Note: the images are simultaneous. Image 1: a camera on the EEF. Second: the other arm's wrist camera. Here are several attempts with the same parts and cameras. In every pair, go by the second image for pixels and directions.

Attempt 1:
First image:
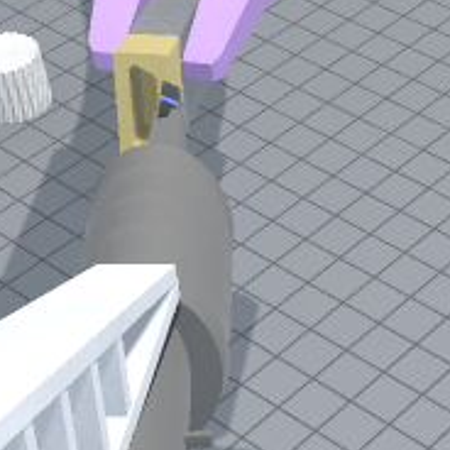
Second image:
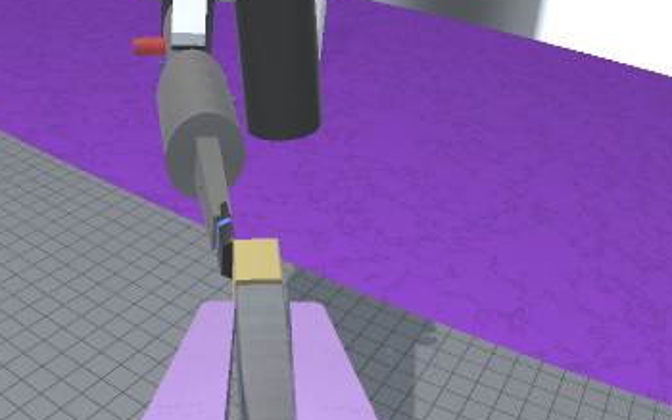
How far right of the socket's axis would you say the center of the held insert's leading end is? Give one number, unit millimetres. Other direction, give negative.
-4.6
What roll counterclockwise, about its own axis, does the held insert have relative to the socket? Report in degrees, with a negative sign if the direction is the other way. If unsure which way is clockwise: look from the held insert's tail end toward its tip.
2.9
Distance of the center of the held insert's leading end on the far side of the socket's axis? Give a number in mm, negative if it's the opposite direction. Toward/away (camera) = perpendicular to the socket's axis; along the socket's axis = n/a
-0.3
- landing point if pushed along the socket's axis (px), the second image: [228, 267]

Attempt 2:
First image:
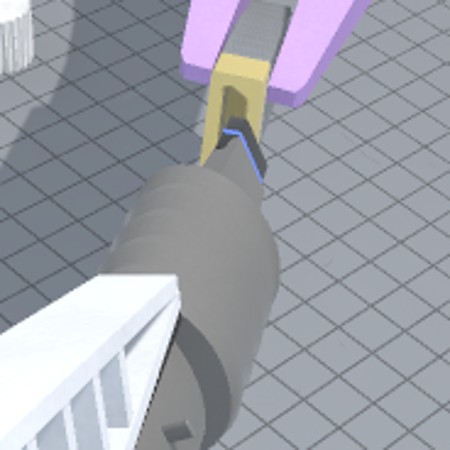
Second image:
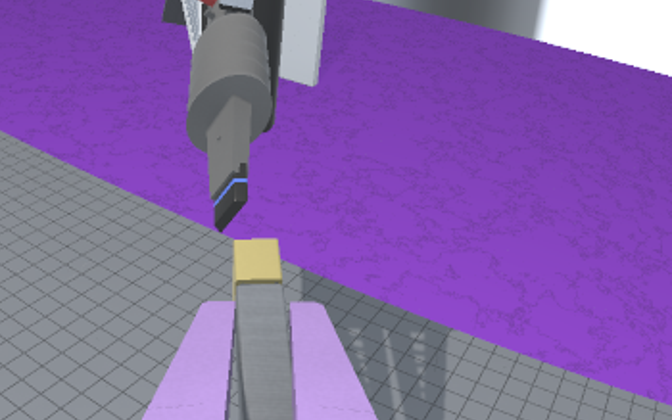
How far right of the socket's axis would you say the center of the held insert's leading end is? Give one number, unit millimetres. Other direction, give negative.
-4.0
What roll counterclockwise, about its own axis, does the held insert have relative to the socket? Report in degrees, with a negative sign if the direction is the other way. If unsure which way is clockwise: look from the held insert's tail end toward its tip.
30.0
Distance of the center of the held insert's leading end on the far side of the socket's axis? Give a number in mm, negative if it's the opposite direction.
-2.2
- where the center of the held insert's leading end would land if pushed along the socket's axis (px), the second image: [231, 260]
